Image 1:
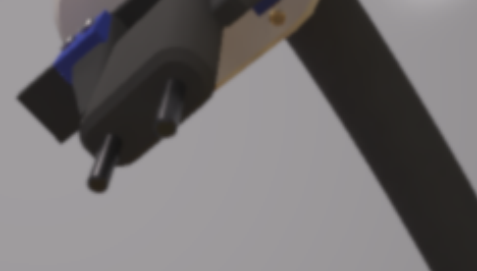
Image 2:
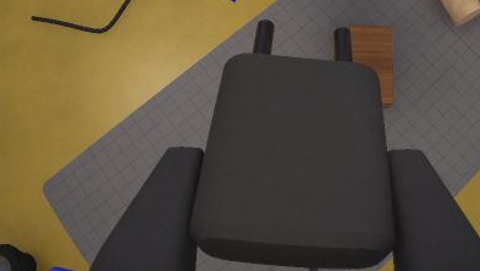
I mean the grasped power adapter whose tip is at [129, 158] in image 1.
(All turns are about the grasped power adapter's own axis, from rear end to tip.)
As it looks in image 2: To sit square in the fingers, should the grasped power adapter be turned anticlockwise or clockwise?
Anticlockwise
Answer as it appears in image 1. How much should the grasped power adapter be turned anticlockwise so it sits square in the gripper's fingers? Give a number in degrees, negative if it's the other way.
-4
